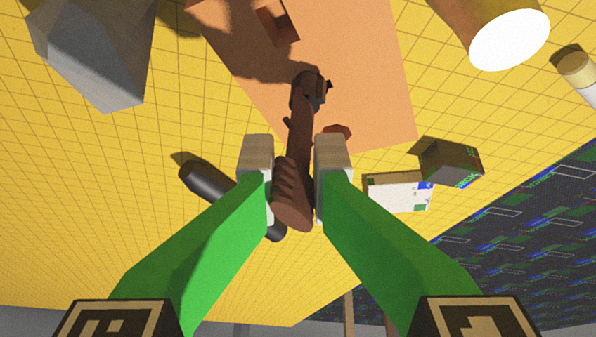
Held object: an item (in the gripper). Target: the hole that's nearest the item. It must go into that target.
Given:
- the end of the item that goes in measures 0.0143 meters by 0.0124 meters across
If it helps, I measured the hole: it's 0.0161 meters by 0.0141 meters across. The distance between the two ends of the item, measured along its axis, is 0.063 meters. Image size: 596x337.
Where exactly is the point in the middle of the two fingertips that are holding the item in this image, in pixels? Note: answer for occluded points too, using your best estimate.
[294, 161]
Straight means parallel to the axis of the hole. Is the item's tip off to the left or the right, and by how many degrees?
The right, 4°
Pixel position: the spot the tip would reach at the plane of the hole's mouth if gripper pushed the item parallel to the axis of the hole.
[307, 77]
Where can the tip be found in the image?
[307, 78]
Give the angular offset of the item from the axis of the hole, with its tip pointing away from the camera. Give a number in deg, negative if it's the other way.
-1
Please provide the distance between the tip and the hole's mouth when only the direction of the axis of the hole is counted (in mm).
0 mm
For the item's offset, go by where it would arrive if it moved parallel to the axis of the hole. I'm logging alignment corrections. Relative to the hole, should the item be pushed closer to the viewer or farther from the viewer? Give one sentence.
It should be pushed farther from the viewer.
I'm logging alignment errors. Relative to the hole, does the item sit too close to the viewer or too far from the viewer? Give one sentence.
It sits too close to the viewer.
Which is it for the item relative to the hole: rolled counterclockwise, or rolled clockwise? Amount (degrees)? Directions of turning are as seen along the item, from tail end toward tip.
counterclockwise, 2 degrees
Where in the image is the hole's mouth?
[311, 89]
